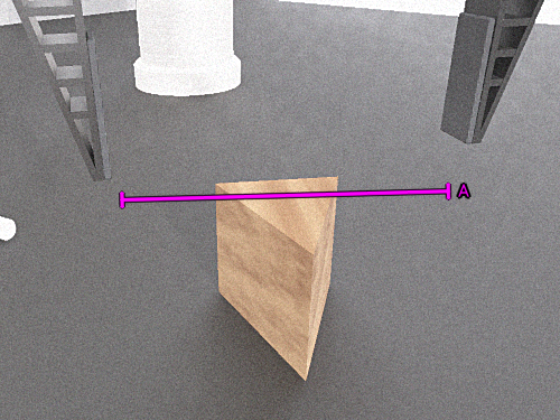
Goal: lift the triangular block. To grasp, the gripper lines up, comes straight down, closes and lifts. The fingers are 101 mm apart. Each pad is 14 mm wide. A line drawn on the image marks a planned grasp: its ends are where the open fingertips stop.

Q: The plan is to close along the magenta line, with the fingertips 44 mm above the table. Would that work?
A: No.
